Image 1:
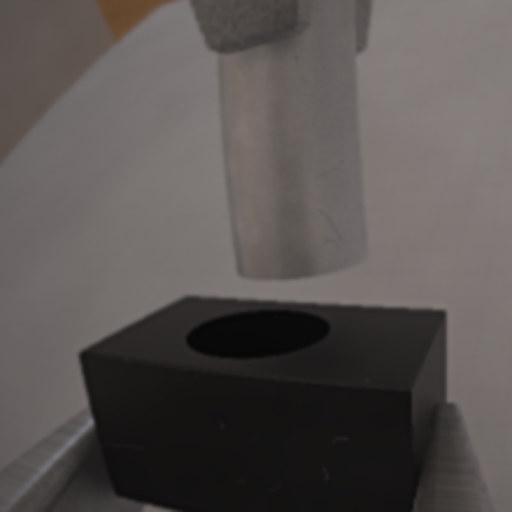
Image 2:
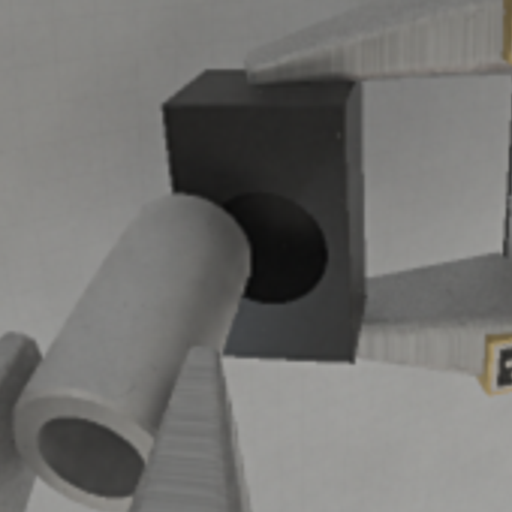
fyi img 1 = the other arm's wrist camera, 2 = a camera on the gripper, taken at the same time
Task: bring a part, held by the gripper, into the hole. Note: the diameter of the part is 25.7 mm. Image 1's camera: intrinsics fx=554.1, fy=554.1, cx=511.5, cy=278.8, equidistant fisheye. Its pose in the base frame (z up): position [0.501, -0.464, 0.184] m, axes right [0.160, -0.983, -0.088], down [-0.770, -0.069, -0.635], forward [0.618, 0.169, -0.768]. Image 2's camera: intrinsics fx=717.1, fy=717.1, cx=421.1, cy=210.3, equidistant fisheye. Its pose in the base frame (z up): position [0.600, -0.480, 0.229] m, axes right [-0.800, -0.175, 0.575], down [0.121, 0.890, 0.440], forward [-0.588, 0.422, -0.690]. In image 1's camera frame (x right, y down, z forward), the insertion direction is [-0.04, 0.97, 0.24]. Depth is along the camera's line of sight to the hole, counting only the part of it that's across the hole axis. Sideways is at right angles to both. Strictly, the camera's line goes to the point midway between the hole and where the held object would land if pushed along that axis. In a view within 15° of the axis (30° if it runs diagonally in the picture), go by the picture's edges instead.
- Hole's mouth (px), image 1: [257, 331]
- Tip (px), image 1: [302, 262]
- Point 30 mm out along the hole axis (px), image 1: [248, 155]
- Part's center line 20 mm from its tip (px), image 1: [292, 155]
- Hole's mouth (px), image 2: [265, 250]
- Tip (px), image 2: [187, 253]
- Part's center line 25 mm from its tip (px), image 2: [148, 331]
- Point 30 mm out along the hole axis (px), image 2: [227, 332]
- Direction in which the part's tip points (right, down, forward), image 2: [-0.01, -0.48, 0.88]
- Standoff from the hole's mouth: 10 mm
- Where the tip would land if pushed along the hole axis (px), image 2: [201, 231]
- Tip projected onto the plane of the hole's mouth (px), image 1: [305, 310]

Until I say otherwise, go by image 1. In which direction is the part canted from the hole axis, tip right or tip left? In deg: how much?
5° right

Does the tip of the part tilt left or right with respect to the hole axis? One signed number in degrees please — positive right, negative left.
5

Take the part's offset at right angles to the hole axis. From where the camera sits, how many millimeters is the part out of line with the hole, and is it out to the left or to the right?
9 mm, to the right

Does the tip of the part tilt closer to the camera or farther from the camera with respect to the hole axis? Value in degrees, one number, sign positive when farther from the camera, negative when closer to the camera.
0

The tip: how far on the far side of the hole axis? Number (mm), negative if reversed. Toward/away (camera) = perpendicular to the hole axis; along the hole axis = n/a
10

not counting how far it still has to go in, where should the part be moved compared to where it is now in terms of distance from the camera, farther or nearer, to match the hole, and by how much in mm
nearer, 10 mm
